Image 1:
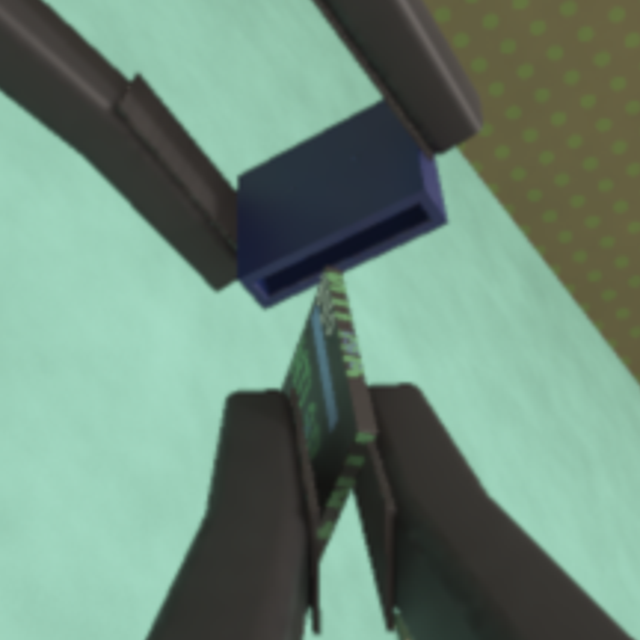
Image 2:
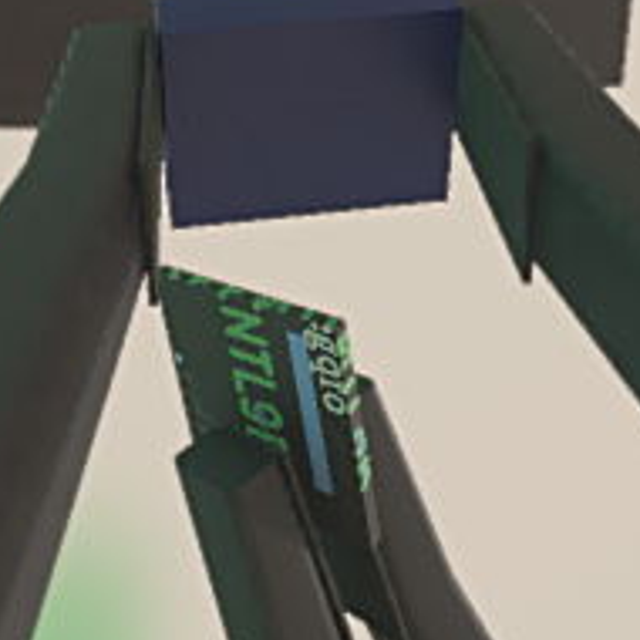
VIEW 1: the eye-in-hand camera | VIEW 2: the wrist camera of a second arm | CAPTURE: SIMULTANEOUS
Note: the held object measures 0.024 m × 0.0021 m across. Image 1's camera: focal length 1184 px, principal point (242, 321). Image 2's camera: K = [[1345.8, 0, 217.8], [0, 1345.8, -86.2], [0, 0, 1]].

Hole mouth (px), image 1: (340, 252)
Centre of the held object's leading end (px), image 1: (304, 345)
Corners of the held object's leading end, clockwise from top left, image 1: (325, 265), (341, 269), (285, 419), (270, 416)
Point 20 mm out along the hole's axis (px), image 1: (350, 359)
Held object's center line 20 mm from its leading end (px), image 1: (319, 445)
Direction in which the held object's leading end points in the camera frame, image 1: [-0.04, -0.55, 0.83]
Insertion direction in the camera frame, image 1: [0.00, -0.69, 0.72]
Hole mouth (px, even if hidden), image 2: (304, 193)
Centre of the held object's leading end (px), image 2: (244, 294)
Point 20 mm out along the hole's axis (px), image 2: (302, 330)
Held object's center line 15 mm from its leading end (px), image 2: (265, 399)
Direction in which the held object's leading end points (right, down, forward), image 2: [-0.17, -0.91, -0.39]
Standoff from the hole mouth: 14 mm
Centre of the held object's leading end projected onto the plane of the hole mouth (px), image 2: (243, 197)
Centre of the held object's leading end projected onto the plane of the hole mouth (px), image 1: (300, 273)
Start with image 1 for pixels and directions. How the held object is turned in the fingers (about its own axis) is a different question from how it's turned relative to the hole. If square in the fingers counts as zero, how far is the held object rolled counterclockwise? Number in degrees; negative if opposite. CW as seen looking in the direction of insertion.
-18
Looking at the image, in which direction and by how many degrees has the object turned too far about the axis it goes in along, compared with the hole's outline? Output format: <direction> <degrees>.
counterclockwise 41
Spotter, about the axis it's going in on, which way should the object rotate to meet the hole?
Clockwise
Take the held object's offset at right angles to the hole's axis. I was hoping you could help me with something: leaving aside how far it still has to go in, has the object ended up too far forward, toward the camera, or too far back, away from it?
back
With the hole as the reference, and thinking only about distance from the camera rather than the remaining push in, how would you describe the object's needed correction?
Closer to the camera
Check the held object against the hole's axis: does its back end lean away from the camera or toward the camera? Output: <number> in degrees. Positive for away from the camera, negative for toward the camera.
-10
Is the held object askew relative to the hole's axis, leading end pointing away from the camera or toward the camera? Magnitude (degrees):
Away, 10 degrees
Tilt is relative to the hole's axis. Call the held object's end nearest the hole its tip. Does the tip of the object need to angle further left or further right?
Further right
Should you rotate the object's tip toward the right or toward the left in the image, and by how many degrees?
Toward the right, 3°
